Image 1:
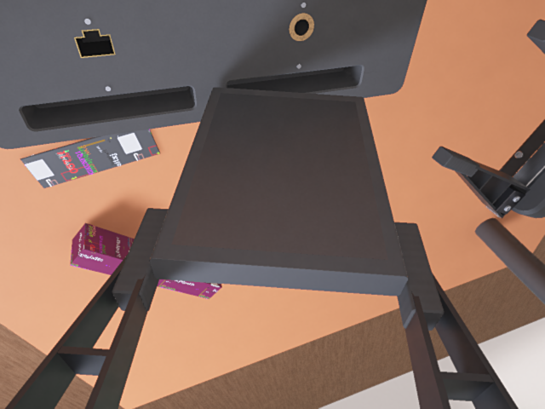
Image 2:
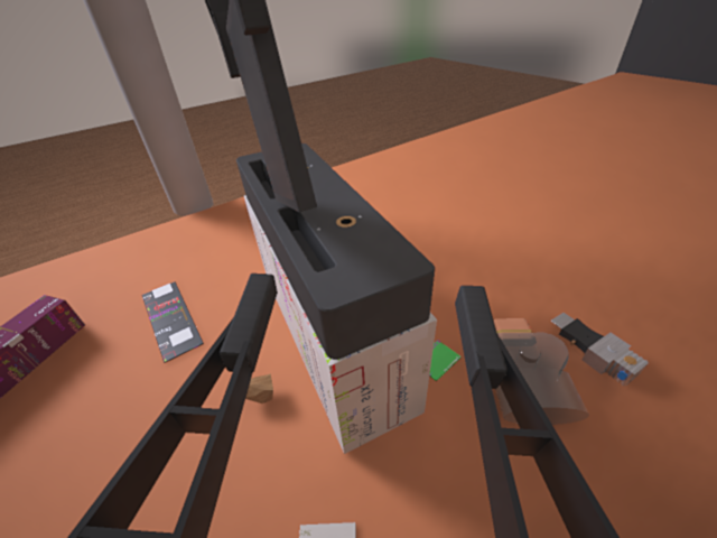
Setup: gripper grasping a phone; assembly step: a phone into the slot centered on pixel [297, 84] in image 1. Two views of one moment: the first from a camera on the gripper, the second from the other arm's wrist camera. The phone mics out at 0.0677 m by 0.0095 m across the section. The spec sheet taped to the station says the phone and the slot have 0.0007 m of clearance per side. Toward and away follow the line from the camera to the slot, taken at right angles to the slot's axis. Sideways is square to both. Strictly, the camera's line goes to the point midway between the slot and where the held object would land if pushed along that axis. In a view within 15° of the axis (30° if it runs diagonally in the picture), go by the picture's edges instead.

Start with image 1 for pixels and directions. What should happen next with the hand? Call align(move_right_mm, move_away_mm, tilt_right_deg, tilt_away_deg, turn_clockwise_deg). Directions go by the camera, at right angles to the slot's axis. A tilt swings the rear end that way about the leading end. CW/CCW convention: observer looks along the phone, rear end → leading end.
align(8.4, 6.1, 17, 13, -1)
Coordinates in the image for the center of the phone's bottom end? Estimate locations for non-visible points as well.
(287,101)
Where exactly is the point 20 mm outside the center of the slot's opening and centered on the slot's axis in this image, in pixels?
(313,104)
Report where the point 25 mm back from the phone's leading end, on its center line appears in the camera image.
(285,132)
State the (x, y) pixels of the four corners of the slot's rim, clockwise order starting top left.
(226,82), (363,65), (359,86), (228,104)
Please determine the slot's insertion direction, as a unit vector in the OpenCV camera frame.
[-0.30, -0.67, 0.68]
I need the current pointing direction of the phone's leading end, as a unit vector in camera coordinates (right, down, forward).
[0.06, -0.69, 0.72]
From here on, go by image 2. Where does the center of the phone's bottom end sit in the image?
(293,203)
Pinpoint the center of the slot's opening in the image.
(303,234)
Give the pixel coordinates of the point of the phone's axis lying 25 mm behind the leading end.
(281,157)
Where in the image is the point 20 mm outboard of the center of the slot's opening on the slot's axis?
(298,202)
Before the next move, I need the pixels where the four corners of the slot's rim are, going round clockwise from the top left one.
(277,209), (294,205), (336,265), (316,272)
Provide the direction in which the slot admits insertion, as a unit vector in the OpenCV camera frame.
[0.05, 0.77, 0.64]
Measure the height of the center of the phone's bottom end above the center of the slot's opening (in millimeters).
14.8 mm
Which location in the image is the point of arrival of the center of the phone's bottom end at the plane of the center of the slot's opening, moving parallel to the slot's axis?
(298,225)
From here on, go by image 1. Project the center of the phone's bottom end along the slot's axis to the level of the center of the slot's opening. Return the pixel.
(277,86)
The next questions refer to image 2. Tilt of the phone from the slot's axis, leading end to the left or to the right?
right
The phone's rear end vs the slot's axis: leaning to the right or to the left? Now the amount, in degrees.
left, 5°
